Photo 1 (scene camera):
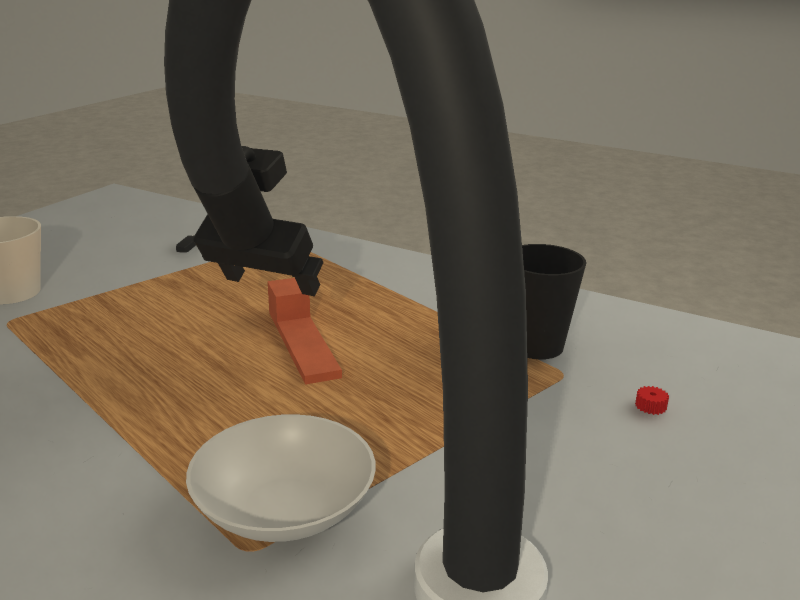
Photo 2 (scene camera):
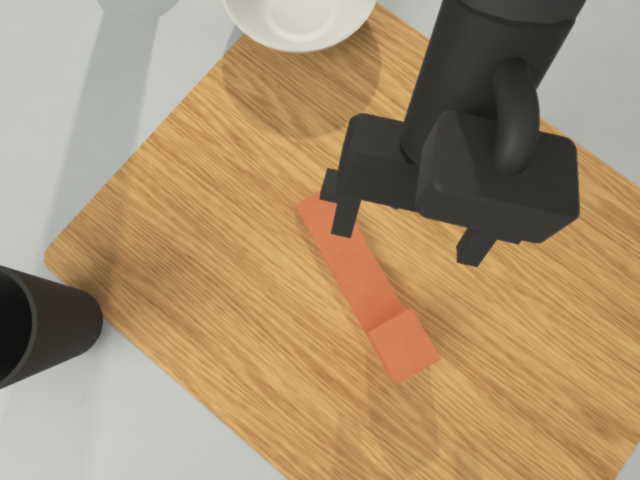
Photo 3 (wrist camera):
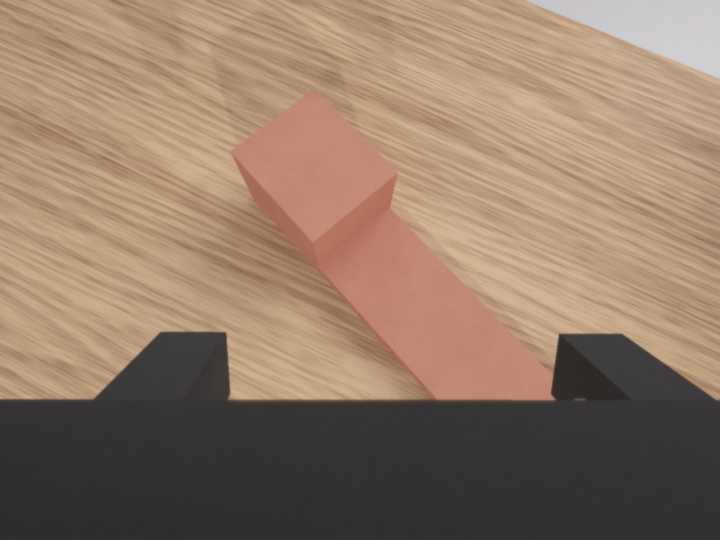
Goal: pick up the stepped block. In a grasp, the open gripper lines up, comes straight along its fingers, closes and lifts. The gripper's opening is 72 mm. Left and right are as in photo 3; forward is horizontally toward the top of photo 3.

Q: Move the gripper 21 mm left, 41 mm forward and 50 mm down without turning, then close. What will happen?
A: It slips out as the fingers close.

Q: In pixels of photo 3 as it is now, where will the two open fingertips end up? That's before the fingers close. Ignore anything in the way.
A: (213, 249) and (420, 251)
